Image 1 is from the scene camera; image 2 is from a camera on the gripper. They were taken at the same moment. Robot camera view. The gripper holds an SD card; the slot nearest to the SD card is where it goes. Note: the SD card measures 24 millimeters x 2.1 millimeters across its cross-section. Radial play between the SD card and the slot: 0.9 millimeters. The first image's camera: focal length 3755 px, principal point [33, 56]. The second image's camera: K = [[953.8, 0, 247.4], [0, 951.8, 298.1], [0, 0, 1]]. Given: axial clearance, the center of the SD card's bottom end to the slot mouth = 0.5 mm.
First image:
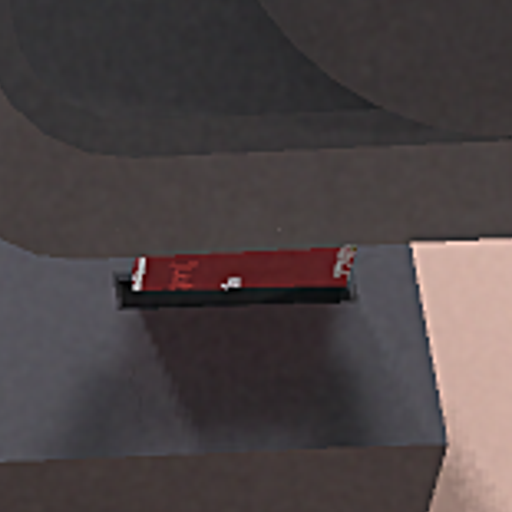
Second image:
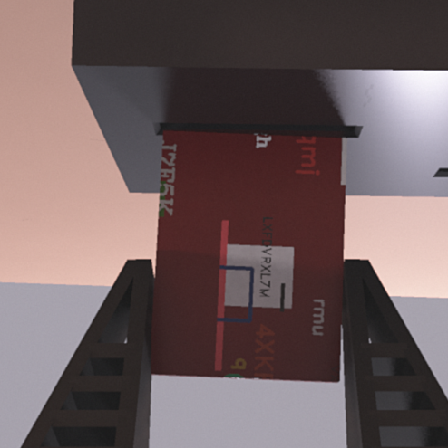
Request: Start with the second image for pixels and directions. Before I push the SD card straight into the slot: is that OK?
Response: Yes. It's lined up and straight, so push it straight in.
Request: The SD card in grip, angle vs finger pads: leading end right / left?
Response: right
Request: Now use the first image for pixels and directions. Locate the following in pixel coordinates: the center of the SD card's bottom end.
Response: [238, 281]
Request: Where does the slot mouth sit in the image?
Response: [236, 287]
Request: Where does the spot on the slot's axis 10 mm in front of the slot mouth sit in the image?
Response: [246, 235]
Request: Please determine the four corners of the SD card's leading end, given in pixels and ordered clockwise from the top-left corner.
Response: [131, 276], [342, 270], [345, 286], [133, 291]
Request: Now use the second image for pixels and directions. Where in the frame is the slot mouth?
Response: [257, 130]
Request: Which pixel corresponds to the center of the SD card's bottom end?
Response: [255, 135]
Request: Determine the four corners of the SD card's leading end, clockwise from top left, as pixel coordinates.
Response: [163, 129], [347, 136], [345, 141], [164, 134]
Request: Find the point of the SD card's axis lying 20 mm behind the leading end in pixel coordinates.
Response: [248, 285]
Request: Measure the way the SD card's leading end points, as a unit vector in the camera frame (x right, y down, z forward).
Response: [0.04, -0.99, 0.14]
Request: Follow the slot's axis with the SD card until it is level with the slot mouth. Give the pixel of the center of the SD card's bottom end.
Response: [255, 131]
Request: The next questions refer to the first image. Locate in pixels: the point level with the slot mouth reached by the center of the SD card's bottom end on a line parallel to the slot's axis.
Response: [238, 283]
